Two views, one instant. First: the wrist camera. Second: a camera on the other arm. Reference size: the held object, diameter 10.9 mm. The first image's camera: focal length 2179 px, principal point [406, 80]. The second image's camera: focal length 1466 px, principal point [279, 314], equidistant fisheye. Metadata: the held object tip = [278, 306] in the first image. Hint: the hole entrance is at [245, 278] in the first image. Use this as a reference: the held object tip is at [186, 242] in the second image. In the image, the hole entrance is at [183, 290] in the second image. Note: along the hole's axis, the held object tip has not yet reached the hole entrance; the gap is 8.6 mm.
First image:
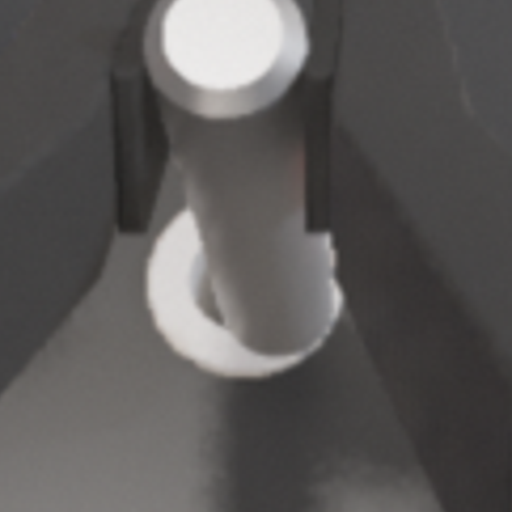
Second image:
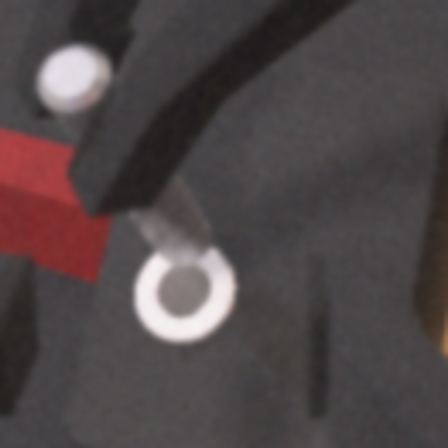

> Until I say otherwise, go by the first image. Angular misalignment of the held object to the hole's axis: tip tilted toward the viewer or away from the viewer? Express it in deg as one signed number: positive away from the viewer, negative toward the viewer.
4
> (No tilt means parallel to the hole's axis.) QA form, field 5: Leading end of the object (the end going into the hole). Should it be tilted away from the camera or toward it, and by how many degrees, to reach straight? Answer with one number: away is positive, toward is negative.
-4°
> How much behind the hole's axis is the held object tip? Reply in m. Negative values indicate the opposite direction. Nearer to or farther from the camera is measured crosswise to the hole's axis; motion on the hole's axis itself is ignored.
-0.0067
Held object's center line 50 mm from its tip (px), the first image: [241, 126]
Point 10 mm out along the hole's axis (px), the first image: [238, 241]
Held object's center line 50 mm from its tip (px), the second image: [106, 126]
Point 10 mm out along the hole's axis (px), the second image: [166, 274]
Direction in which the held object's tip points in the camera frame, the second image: [0.19, 0.32, 0.93]
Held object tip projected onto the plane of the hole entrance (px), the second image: [200, 256]
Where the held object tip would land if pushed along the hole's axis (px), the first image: [283, 335]
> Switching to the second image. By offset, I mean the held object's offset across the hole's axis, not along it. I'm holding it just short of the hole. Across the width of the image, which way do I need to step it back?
To the left.
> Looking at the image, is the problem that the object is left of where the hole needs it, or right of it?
It's right of it.
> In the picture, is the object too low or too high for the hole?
It's too high in the picture.
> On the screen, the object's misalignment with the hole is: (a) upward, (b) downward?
(a) upward
